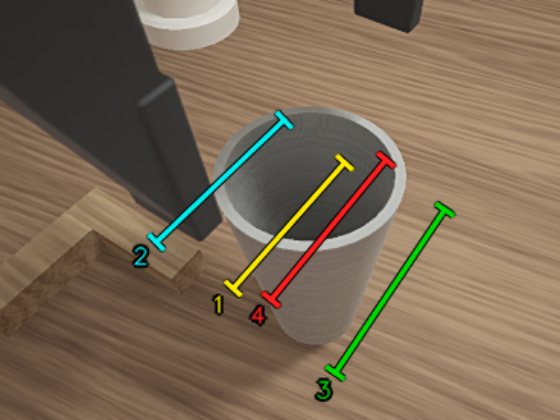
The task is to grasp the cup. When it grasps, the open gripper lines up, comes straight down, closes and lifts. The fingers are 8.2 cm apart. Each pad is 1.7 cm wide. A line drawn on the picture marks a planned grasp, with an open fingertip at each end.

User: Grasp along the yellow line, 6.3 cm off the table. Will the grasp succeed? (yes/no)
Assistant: yes
